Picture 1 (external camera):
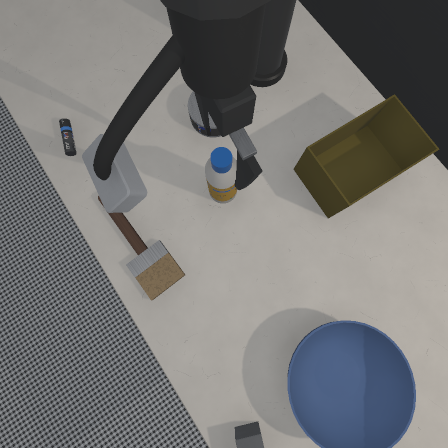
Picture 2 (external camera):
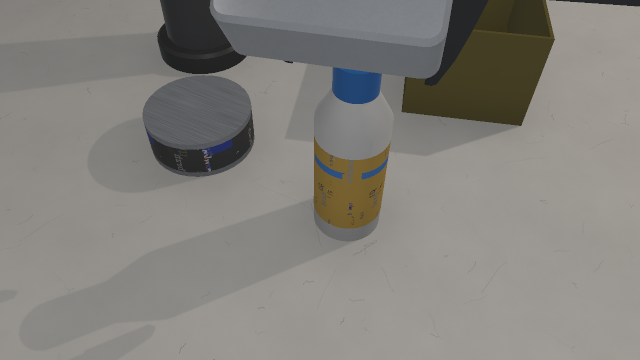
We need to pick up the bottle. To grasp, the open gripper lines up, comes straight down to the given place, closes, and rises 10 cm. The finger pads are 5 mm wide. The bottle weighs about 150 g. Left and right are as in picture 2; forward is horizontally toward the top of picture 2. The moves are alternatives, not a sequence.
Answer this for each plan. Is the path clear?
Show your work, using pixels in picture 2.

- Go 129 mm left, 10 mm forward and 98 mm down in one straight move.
Path of the gripper's tip: (357, 72) to (167, 175)
Height above the table: 128 mm to 30 mm
After 28 mm, a finger hits the bottle at (382, 101).
Answer: No.

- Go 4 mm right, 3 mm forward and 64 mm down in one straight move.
Path of the gripper's tip: (357, 72) to (356, 148)
Height above the table: 128 mm to 64 mm
Nothing is in the way.
Answer: Yes.

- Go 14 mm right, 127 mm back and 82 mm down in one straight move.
Path of the gripper's tip: (357, 72) to (385, 347)
Height above the table: 128 mm to 46 mm
Nothing is in the way.
Answer: Yes.
